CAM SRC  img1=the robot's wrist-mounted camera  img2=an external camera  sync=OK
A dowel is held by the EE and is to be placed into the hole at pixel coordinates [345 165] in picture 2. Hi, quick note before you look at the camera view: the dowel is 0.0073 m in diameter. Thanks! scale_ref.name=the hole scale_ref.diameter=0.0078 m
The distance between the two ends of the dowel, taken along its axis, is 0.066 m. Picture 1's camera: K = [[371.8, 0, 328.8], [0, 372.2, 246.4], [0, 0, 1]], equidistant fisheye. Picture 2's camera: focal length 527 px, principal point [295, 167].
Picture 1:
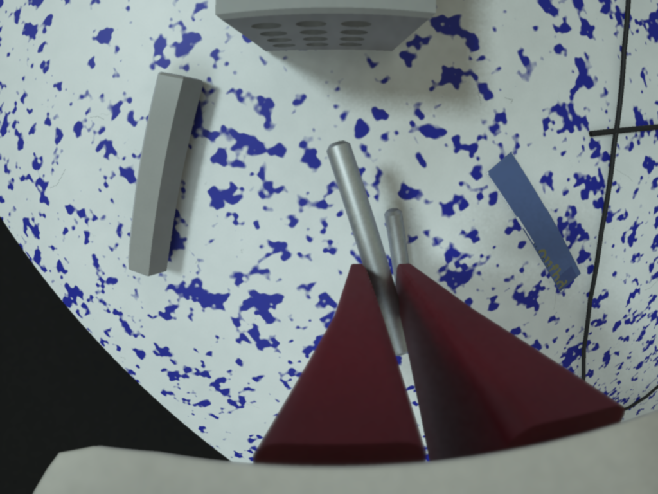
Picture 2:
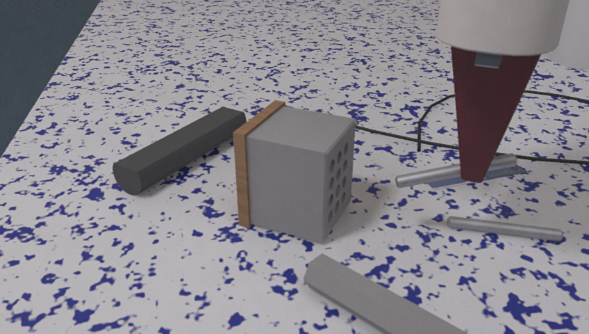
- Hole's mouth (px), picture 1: [353, 32]
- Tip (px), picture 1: [336, 143]
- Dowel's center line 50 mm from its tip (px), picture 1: [387, 304]
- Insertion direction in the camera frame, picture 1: [0.00, -0.93, -0.37]
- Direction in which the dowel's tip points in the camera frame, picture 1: [-0.31, -0.95, -0.08]
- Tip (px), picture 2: [395, 182]
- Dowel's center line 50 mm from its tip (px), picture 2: [485, 165]
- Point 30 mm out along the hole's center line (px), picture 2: [393, 176]
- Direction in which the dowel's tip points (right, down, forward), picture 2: [-0.96, 0.20, 0.22]
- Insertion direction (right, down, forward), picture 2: [-0.91, -0.20, 0.36]
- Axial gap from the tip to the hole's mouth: 32.7 mm
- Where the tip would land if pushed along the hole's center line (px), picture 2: [342, 170]
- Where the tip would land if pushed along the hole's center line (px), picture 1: [337, 32]
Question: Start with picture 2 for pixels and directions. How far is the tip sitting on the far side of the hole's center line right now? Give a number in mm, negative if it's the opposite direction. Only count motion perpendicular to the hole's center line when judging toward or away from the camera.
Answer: -3.5
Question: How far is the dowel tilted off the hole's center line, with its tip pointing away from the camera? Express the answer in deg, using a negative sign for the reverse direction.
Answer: -8
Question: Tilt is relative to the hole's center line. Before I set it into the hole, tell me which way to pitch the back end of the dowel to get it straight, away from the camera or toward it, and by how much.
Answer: Toward the camera by 8°
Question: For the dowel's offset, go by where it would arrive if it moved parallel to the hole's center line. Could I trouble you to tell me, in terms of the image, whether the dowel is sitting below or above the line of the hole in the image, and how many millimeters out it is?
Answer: Below, 3.3 mm
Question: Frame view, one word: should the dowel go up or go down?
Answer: up
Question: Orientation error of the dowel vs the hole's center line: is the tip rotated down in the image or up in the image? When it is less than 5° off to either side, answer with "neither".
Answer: Down
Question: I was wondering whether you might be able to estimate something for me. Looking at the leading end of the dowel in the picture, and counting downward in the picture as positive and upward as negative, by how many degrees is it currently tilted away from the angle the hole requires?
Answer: +23°
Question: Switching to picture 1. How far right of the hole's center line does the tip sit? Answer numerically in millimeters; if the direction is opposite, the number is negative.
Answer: -4.7
